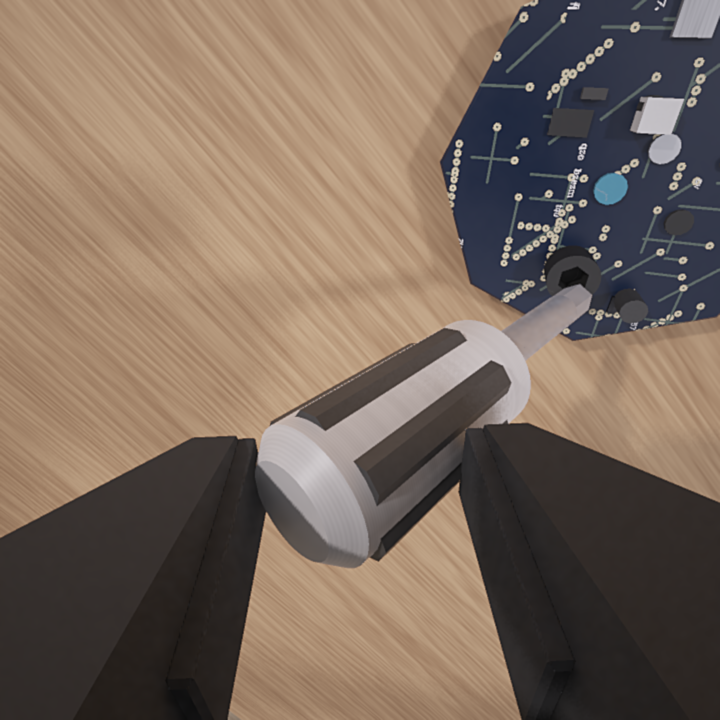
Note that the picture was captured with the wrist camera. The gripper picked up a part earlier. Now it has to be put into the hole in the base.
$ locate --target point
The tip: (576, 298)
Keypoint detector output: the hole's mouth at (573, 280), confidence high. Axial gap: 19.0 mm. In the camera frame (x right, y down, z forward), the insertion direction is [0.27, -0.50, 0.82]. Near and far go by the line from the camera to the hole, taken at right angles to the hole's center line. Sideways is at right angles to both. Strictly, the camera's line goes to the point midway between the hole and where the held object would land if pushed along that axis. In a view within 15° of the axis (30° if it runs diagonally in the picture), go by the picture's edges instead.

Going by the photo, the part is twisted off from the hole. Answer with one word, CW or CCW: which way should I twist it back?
CW
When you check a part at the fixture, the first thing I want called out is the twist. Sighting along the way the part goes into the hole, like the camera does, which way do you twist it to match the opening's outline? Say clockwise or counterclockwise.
clockwise
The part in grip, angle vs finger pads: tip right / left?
right
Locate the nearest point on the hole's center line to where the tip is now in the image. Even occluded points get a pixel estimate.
(583, 308)
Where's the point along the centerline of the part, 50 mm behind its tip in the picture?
(461, 383)
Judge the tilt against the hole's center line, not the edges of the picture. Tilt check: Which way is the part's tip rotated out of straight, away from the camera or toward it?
The tip is rotated 15.3° away from the camera.
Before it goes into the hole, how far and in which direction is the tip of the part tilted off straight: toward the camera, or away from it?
15.3° away from the camera
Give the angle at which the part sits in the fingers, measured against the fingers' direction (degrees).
45.1°
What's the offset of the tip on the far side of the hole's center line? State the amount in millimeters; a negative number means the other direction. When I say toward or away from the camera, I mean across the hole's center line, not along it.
-3.1
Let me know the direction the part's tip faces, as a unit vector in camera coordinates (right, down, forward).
[0.69, -0.37, 0.62]
